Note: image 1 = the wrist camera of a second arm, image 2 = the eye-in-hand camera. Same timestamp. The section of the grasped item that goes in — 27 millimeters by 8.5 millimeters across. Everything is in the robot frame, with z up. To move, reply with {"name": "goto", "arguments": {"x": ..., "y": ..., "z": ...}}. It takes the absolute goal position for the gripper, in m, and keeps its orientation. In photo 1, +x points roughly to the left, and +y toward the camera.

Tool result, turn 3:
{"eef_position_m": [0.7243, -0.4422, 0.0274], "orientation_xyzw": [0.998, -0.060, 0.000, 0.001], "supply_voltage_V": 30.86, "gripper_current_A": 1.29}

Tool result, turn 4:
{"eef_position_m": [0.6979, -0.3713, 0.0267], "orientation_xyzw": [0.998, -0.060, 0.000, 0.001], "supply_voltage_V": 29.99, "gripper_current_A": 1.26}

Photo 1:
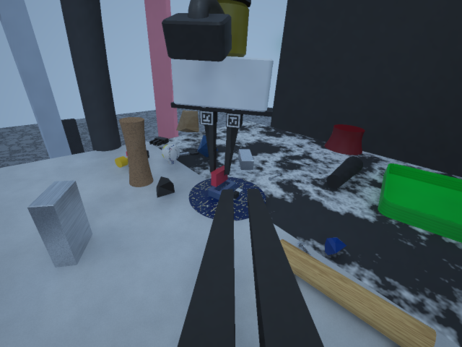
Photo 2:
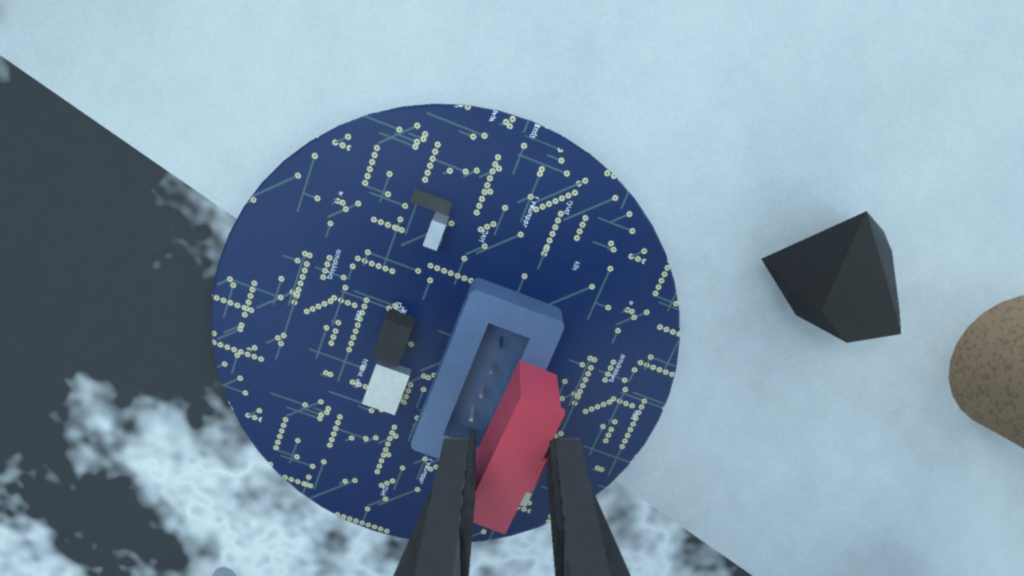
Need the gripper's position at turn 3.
[0.7243, -0.4422, 0.0274]
